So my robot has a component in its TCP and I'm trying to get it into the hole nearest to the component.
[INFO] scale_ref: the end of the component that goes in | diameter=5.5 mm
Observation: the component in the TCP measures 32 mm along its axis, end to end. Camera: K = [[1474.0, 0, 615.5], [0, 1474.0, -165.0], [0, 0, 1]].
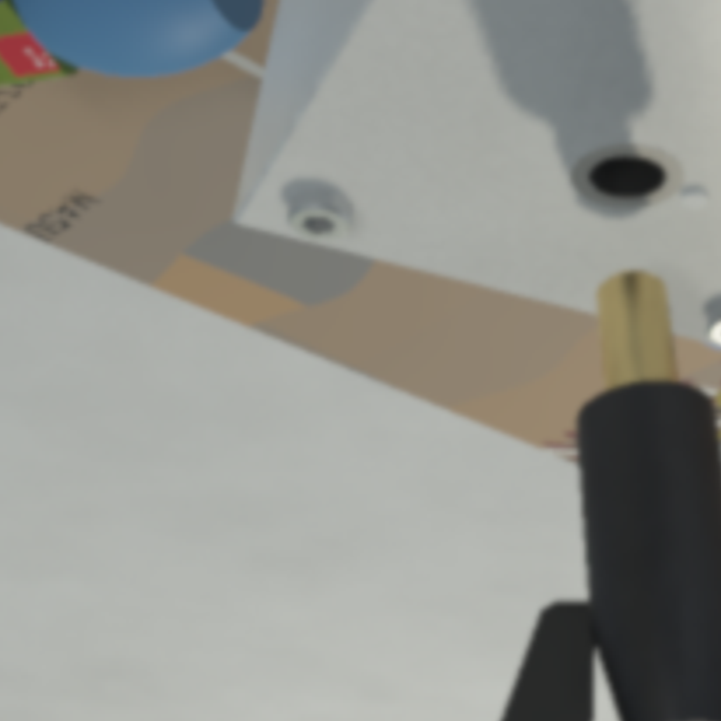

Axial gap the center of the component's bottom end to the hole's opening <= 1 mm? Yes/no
No
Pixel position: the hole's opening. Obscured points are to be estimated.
(627, 176)
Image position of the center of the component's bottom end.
(630, 283)
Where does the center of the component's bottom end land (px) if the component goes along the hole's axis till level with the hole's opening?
(630, 239)
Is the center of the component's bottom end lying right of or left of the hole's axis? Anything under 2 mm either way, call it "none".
none
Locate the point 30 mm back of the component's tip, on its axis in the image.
(678, 708)
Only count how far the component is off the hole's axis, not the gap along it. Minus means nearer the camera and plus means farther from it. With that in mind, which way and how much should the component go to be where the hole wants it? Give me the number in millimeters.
-8.8 mm
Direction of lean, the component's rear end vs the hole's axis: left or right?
Right
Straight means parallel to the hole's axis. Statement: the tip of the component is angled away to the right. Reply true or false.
false
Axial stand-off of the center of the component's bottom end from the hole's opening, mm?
3.8 mm
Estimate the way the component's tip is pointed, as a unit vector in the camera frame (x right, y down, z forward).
[-0.09, -0.64, 0.77]
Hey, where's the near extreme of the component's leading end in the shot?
(630, 269)
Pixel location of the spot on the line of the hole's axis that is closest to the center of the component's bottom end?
(627, 221)
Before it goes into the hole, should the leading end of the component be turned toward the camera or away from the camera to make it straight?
toward
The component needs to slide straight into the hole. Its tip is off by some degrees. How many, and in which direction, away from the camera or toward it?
4 degrees, away from the camera.
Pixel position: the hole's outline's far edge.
(627, 198)
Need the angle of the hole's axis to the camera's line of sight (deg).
57°
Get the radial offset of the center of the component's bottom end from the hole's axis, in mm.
8.8 mm
